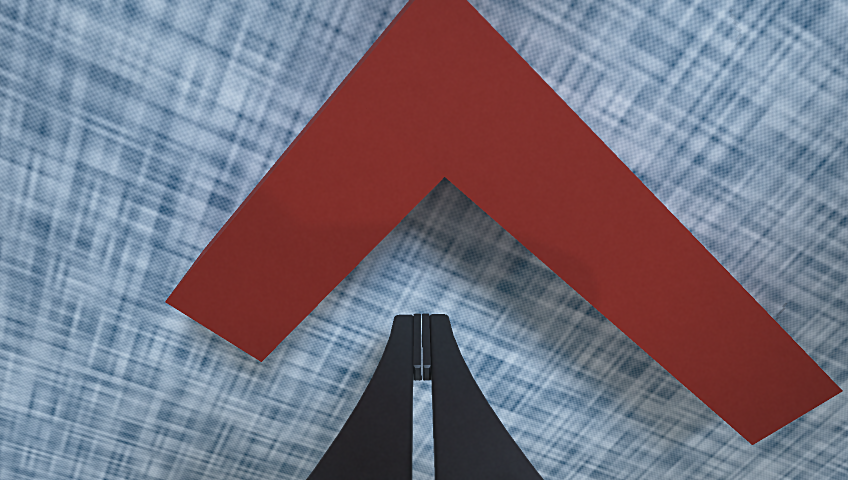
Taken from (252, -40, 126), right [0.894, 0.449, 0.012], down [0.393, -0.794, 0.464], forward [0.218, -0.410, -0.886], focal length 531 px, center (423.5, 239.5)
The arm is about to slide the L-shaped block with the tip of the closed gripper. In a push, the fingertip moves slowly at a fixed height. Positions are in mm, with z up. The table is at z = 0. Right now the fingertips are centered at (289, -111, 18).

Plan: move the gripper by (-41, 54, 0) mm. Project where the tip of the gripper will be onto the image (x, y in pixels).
(357, 39)

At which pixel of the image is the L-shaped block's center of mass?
(519, 231)

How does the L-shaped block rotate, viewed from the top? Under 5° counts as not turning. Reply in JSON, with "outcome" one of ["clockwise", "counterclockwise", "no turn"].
{"outcome": "clockwise"}

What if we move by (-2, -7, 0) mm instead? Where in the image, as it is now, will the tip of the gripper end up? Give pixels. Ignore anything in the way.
(399, 337)

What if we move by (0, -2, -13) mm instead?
(417, 297)

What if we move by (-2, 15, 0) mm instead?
(444, 270)

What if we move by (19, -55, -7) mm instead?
(398, 456)

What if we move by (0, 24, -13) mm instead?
(464, 219)
